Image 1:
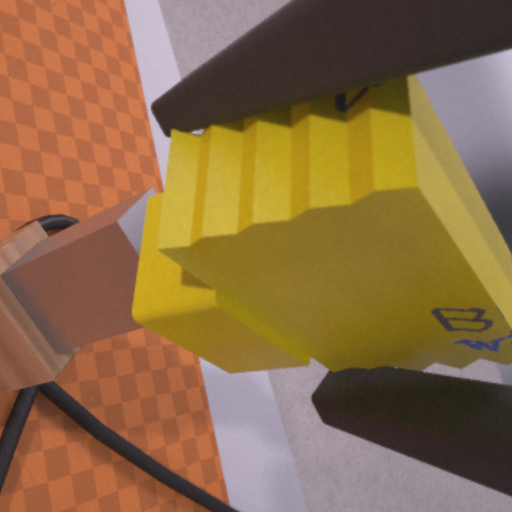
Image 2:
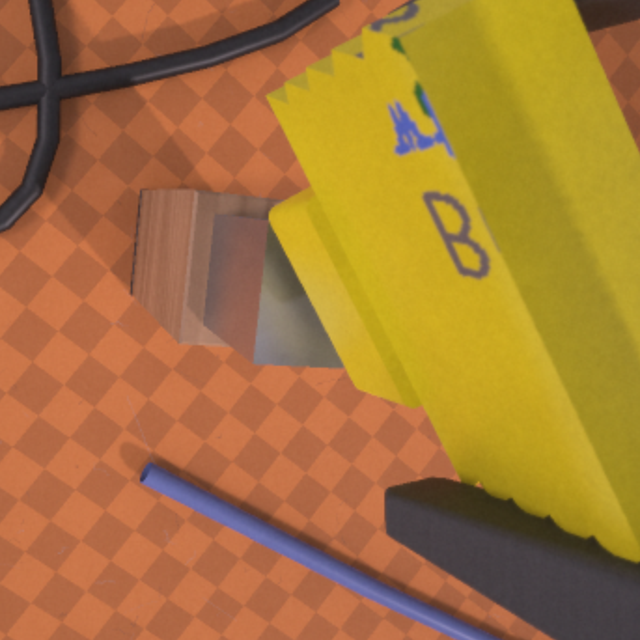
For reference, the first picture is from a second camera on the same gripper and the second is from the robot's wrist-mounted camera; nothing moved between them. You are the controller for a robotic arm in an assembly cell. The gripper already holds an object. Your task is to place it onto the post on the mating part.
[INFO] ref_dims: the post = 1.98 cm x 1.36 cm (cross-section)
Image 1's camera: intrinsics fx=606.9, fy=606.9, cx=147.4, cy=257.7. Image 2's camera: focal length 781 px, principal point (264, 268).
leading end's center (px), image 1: (191, 288)
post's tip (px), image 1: (165, 250)
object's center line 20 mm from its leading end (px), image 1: (306, 265)
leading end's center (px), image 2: (376, 266)
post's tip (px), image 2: (307, 296)
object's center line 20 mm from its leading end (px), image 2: (456, 265)
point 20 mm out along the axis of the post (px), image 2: (365, 319)
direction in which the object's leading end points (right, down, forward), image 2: [-0.30, 0.00, 0.95]
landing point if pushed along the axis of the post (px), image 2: (358, 262)
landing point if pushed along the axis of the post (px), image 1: (164, 297)

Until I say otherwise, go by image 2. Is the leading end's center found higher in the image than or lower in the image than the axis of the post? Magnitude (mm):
7 mm higher

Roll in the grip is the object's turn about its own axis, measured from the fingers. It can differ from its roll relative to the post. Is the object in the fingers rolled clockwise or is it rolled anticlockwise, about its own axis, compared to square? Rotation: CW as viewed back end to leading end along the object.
anticlockwise

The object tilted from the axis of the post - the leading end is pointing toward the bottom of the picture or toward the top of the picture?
down

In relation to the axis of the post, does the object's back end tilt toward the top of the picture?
yes

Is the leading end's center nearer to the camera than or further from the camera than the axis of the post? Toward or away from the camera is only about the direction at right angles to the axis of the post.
further

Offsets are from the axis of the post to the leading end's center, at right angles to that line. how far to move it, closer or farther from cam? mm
closer, 6 mm

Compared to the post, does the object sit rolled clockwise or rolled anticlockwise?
anticlockwise

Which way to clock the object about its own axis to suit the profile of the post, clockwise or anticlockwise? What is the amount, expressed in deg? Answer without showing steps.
34 degrees clockwise

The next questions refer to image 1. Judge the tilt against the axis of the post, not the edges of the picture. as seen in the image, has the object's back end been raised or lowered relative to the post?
it's been lowered.
